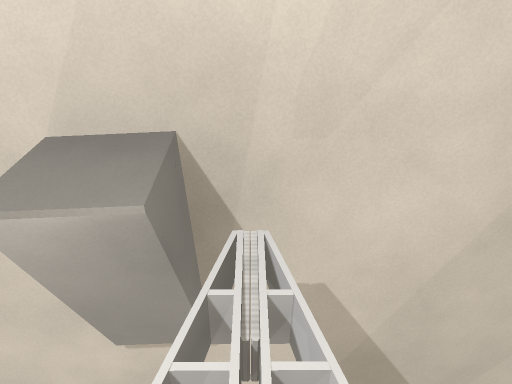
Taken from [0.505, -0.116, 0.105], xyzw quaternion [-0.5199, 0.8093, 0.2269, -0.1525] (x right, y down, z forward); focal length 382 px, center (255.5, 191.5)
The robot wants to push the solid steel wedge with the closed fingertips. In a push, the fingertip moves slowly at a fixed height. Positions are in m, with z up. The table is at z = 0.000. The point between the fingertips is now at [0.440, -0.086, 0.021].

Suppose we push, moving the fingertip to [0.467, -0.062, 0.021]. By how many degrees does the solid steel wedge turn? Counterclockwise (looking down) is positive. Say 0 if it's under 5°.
23

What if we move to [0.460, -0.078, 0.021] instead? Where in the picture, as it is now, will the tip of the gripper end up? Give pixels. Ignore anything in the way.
[190, 208]
